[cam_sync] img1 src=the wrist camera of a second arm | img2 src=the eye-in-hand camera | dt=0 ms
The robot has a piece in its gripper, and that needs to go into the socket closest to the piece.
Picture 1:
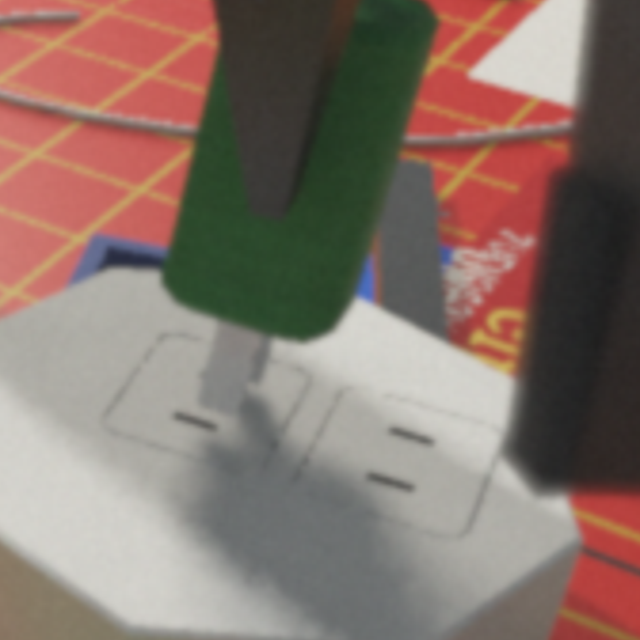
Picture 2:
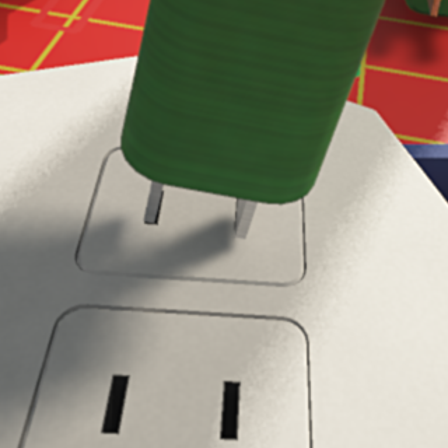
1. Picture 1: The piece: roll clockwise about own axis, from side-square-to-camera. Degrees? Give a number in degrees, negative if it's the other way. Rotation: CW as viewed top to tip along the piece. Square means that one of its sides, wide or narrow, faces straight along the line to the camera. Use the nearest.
+10

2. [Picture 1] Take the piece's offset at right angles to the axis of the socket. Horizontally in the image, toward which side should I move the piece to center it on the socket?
The left.

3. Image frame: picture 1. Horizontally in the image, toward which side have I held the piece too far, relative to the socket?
The right.

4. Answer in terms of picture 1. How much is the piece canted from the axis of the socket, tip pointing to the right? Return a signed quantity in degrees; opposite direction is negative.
-4

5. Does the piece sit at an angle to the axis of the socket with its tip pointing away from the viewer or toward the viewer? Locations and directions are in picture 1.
Toward

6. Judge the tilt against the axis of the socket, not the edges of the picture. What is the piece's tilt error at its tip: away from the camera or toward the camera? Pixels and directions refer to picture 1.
The tip is off by 8° toward the camera.

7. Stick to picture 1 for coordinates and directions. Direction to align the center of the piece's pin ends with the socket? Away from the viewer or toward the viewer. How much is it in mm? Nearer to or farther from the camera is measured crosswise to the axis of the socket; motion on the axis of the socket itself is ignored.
0.7 mm away

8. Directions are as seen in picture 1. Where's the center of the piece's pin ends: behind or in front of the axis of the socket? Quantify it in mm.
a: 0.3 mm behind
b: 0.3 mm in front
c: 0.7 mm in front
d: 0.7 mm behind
c
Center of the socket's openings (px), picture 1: x=208, y=399
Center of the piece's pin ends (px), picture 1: x=229, y=394
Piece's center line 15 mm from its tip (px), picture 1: x=253, y=306
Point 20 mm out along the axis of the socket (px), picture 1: x=229, y=288
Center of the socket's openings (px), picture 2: x=198, y=209
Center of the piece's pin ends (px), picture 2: x=196, y=214
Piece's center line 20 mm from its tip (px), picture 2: x=227, y=106
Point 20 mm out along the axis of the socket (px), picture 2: x=207, y=98
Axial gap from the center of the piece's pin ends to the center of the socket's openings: 2.1 mm
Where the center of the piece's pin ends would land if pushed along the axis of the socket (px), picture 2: x=195, y=225
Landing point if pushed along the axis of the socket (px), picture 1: x=227, y=405

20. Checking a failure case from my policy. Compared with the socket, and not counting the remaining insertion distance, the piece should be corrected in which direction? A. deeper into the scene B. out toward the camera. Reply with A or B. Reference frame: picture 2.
A

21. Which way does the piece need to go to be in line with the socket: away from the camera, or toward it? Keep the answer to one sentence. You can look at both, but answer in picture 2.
It needs to go away from the camera.
